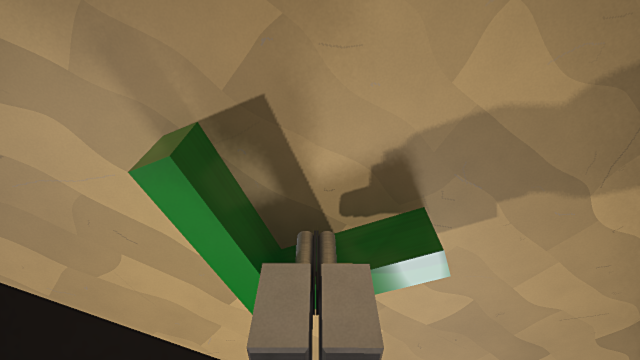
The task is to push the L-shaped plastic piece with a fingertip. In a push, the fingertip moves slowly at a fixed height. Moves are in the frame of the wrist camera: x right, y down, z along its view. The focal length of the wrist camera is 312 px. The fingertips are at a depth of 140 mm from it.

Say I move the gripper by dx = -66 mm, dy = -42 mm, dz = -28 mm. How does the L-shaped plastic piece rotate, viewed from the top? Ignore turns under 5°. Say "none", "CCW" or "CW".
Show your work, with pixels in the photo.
The push goes from (316, 242) to (130, 140).
In the photo, it goes mostly left.
The center of mass is at (290, 245). Projected to the push's height, it's at (289, 252).
The push's line passes above the center of mass.
Pushing left, above the center of mass, turns it counterclockwise.
Answer: CCW

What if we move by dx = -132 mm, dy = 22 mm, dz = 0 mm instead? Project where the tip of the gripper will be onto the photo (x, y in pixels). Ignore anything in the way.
(21, 292)

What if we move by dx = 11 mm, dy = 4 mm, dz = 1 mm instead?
(340, 251)

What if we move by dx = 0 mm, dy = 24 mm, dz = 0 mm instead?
(316, 296)
